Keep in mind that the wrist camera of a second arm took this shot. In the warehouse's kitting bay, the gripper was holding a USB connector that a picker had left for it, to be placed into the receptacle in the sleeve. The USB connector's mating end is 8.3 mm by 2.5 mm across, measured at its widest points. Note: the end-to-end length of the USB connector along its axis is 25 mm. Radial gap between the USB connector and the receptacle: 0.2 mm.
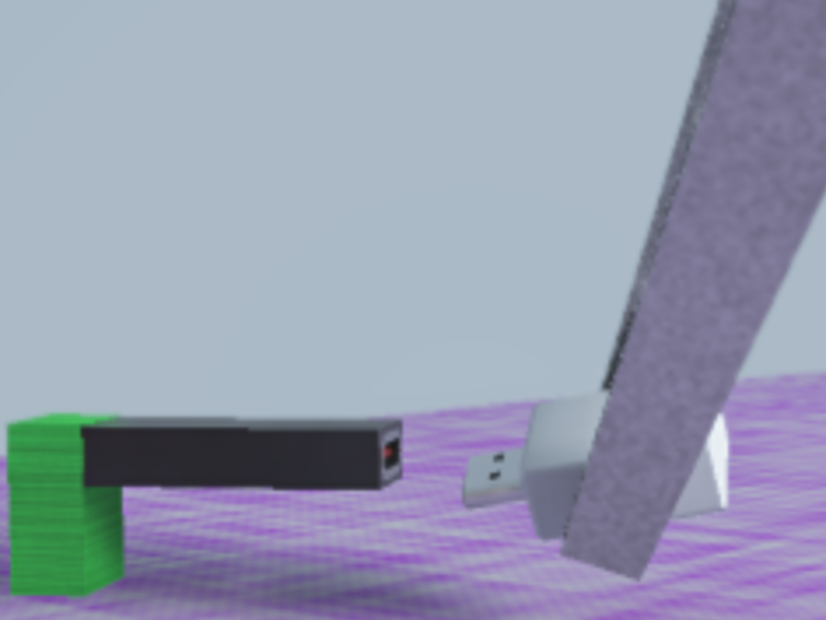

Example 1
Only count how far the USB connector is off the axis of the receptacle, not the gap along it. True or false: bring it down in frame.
False
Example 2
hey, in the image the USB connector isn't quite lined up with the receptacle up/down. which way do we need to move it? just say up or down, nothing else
up
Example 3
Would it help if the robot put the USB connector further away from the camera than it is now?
Yes
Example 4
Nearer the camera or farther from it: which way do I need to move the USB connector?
Farther from it.
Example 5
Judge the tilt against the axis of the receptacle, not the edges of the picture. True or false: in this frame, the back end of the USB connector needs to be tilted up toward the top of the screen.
False
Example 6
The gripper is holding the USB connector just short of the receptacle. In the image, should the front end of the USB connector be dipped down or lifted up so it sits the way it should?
up
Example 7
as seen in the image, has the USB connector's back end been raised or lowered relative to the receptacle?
it's been raised.
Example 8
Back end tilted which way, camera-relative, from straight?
Toward the camera.
